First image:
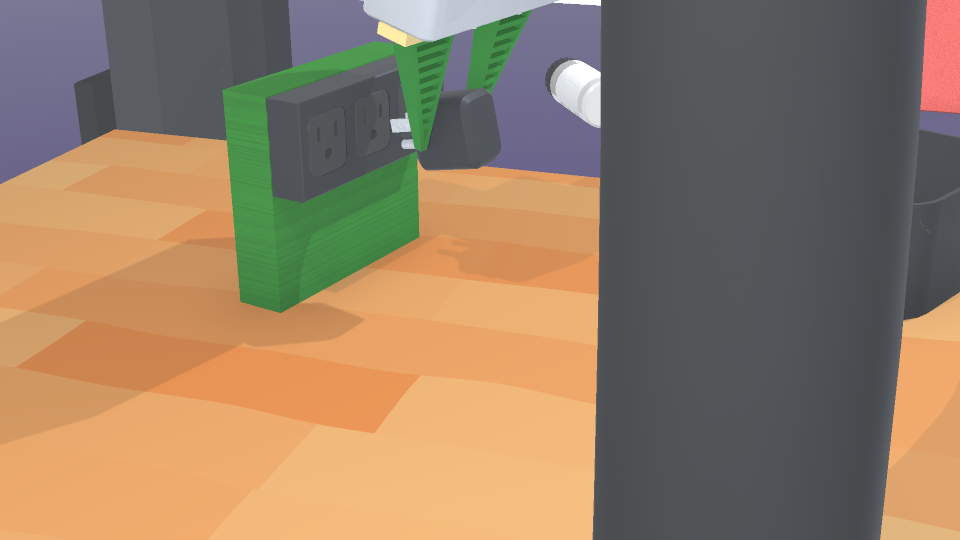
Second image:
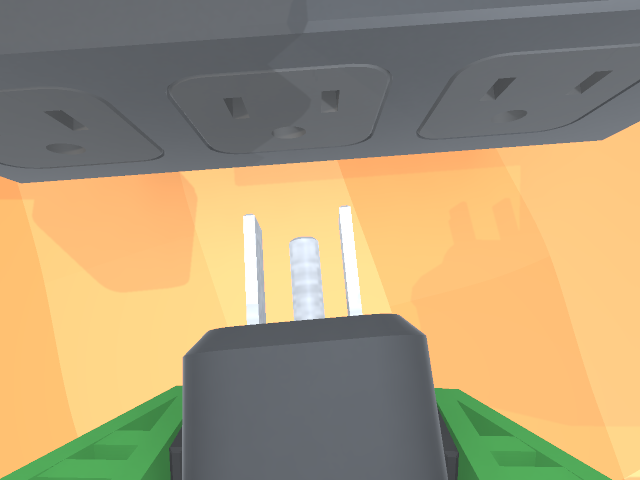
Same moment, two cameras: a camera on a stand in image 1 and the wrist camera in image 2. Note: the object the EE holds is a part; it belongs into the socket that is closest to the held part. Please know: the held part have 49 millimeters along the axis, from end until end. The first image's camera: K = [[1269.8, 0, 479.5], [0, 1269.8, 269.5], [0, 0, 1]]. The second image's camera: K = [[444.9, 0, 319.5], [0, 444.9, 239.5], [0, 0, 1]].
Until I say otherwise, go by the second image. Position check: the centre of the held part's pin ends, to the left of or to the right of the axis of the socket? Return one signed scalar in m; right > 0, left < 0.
0.0010

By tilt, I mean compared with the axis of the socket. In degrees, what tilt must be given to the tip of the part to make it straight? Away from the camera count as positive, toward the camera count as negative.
-11°

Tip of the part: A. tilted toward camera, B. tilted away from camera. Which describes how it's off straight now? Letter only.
B

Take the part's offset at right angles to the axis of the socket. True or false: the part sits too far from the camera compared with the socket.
True

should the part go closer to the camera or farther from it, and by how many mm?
closer to the camera, 2.3 mm

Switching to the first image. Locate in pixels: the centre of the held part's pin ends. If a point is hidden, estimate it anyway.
(401, 132)

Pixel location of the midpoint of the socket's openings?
(373, 123)

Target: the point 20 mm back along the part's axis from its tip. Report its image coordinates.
(434, 130)

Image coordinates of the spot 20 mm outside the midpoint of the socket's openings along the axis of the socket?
(406, 129)

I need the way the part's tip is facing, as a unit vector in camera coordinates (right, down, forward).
[-0.83, -0.02, 0.55]

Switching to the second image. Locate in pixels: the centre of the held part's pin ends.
(300, 228)

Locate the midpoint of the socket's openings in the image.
(286, 119)

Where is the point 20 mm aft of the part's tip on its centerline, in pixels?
(311, 366)

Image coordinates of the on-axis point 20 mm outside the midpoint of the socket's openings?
(295, 253)

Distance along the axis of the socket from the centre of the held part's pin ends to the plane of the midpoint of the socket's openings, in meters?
0.0161 m

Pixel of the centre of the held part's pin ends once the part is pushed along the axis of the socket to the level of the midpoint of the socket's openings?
(293, 124)

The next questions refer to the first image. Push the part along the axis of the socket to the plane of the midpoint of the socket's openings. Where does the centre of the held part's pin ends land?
(374, 127)

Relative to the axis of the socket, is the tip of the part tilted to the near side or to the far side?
Far side
